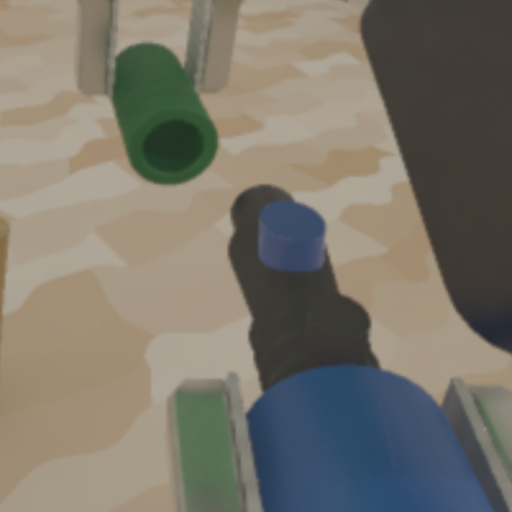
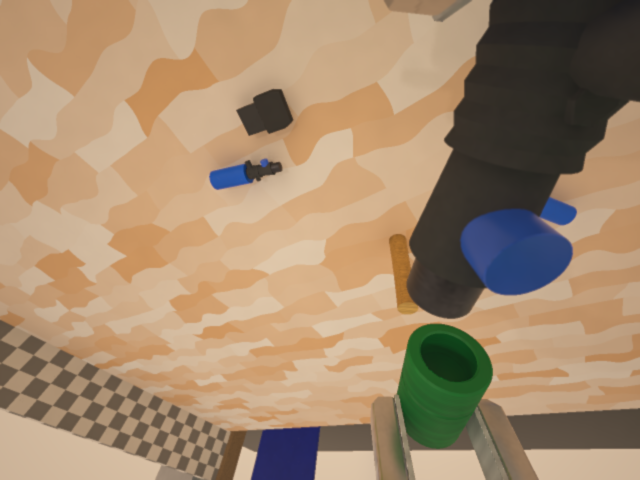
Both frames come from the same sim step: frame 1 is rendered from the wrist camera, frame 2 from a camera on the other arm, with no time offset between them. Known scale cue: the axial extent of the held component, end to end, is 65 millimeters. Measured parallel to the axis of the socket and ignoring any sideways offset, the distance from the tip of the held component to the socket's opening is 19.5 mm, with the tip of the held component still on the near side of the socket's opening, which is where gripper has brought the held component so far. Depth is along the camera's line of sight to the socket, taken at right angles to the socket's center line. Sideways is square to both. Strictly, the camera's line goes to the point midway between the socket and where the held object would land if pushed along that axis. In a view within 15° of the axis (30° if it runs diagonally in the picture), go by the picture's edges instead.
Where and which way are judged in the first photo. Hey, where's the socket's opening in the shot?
(173, 148)
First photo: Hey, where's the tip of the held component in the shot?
(263, 210)
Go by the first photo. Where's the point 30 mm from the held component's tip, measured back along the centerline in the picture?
(339, 437)
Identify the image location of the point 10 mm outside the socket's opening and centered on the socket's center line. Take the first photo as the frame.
(190, 188)
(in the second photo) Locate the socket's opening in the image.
(448, 354)
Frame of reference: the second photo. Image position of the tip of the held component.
(437, 294)
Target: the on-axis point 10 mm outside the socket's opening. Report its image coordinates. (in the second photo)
(461, 319)
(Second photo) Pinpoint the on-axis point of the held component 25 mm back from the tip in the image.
(543, 77)
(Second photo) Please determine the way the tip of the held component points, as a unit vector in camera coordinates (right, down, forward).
[-0.08, 0.81, 0.58]
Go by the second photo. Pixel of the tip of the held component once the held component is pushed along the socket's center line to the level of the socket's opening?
(416, 372)
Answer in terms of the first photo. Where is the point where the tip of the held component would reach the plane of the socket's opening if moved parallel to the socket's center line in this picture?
(217, 127)
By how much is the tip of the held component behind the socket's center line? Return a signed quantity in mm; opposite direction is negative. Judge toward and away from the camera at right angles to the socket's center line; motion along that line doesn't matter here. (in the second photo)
-6.3
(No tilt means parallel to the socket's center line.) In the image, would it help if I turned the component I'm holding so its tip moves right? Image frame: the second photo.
Yes
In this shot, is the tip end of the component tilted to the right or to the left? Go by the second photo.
It's tilted to the left.
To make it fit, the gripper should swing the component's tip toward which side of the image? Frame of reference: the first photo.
Left
